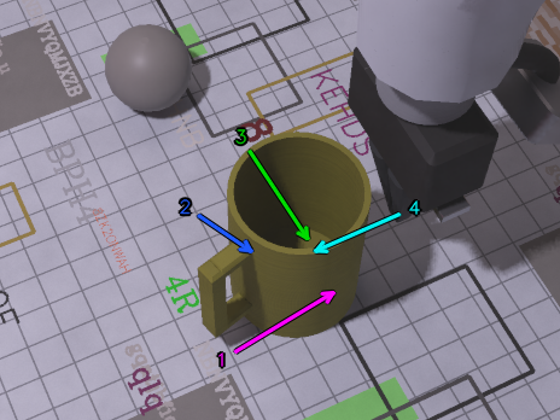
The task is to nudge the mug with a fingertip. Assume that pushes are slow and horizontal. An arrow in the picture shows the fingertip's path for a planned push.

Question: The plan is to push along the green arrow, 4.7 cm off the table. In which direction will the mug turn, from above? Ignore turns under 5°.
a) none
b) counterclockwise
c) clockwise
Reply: c
